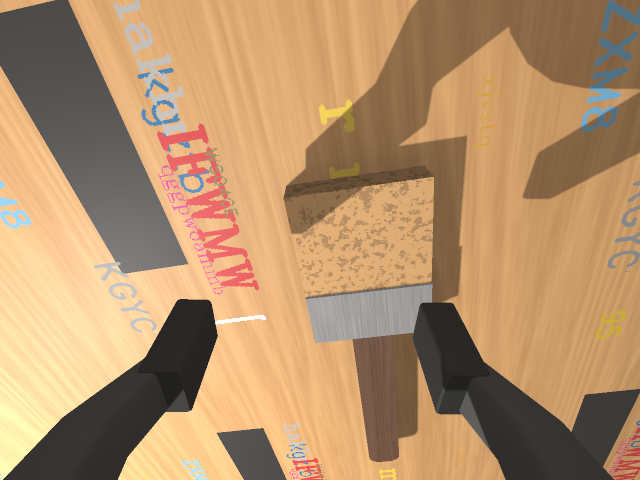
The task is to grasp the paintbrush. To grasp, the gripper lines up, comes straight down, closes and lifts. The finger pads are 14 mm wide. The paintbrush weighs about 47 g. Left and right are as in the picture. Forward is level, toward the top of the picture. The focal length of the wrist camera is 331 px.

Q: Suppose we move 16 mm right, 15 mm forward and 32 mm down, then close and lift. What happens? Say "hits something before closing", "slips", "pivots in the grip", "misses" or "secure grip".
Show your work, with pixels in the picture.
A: Open fingertips: (274, 229) and (442, 231)
Their height above the table: 8 mm
Way in: clear.
The fingers overlap it by 4 mm from their tips.
Width at the pads: 54 mm
Once gripped, the pads press on it about 10° from head-on.
Weight: about 47 g
Center of mass: (370, 324), 51 mm horizontally from the middle of where it's gripped
The pads can hold that.
Answer: secure grip

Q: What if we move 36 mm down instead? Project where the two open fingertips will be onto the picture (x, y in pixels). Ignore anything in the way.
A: (239, 256) and (393, 258)

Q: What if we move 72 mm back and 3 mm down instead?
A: (243, 435) and (389, 437)

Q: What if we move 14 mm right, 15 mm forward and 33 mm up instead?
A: (226, 377) and (531, 380)

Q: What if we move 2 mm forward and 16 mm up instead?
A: (198, 354) and (430, 357)
